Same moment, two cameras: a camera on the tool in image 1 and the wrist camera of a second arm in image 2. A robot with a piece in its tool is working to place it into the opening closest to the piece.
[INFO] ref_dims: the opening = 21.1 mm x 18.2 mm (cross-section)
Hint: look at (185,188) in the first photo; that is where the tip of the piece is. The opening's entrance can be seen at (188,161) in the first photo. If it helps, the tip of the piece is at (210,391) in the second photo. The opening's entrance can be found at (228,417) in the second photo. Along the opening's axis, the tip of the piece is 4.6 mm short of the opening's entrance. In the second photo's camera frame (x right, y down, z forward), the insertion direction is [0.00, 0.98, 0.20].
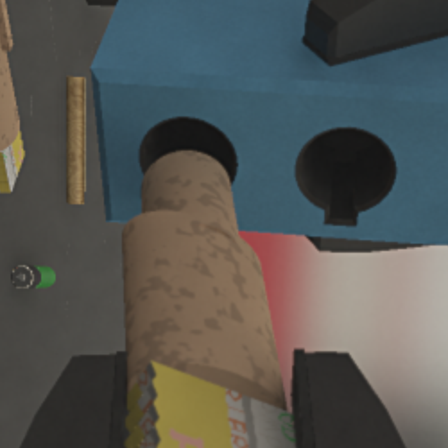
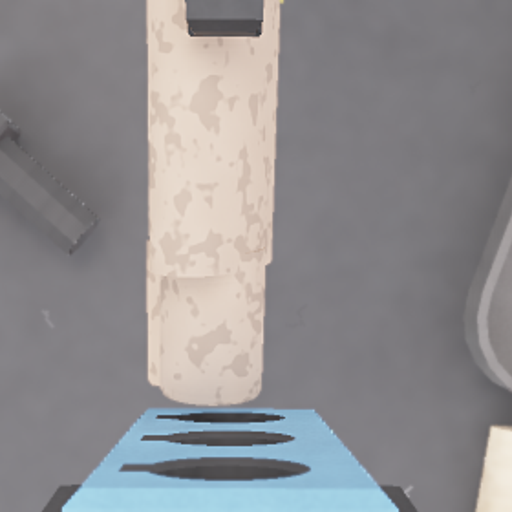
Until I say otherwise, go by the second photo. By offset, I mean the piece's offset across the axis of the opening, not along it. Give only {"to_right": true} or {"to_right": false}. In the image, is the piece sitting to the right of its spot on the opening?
{"to_right": false}

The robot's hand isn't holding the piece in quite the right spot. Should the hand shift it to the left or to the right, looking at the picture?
It should shift it to the right.

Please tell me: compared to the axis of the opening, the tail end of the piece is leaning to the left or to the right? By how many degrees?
Right, 1°

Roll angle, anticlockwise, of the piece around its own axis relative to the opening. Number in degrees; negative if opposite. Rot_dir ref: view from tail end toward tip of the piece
-31

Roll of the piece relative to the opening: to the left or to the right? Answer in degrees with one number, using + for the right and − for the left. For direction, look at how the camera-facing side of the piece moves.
-31

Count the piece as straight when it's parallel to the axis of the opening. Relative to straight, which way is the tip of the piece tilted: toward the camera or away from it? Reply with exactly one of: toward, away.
away

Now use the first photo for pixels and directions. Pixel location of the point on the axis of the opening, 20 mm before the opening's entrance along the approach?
(173,220)

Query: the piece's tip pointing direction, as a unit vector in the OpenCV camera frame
[-0.09, -0.72, 0.69]

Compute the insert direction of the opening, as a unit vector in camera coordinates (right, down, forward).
[0.12, -0.73, 0.68]

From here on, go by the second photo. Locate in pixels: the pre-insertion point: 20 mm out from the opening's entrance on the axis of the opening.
(228,303)

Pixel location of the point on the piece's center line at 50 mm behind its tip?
(214,87)

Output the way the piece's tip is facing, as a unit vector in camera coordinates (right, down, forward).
[-0.02, 0.92, 0.40]

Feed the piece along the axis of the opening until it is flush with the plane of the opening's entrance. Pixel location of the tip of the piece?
(210,417)

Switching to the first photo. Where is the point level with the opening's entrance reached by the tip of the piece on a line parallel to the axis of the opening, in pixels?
(188,175)

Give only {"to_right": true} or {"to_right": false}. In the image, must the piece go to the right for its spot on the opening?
{"to_right": false}

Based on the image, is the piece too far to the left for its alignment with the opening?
No

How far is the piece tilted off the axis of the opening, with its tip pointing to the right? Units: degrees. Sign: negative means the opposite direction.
-11

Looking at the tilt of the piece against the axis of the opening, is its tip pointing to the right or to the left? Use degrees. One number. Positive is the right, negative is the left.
-11
